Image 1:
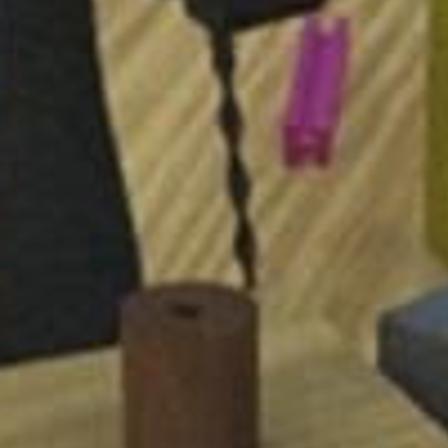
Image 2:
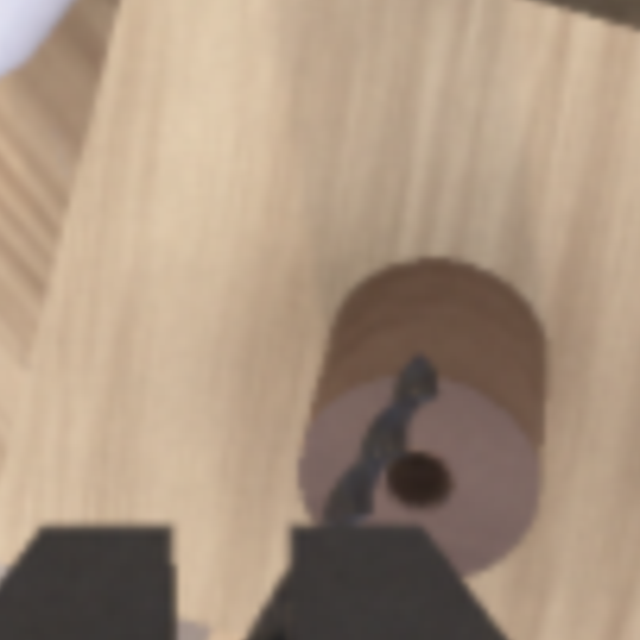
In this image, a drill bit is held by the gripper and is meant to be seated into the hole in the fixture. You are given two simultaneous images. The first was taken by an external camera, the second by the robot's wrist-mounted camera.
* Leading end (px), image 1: [250, 289]
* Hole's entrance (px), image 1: [190, 309]
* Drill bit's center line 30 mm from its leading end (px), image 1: [223, 59]
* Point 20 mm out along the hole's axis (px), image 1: [188, 162]
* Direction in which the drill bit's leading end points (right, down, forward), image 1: [0.11, 0.88, 0.46]
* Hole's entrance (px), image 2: [418, 481]
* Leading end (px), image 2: [426, 372]
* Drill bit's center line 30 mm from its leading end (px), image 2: [300, 593]
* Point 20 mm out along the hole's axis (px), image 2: [393, 637]
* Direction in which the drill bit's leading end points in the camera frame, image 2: [0.33, -0.34, 0.88]
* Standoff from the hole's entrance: 0.0 cm
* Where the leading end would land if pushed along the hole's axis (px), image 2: [426, 370]
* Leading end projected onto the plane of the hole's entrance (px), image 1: [250, 291]

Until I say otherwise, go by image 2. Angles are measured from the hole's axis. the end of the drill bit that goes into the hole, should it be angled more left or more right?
left

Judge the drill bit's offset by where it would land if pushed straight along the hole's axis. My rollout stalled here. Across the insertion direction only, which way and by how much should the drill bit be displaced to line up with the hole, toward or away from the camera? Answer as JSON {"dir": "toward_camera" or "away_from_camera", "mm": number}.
{"dir": "away_from_camera", "mm": 10}

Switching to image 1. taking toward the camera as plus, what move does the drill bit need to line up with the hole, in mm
+5 mm

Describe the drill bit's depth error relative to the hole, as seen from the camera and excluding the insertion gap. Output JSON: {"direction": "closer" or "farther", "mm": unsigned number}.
{"direction": "farther", "mm": 5}
